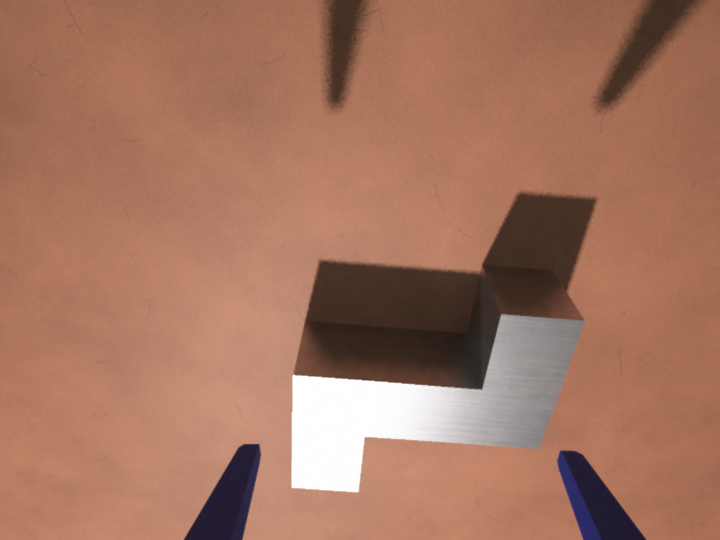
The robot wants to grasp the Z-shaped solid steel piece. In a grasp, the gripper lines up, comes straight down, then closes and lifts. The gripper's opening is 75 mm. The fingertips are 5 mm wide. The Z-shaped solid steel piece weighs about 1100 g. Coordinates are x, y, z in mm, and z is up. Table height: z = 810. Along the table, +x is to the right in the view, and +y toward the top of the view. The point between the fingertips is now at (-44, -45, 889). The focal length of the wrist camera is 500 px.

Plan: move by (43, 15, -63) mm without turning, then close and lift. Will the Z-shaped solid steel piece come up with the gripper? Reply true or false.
false
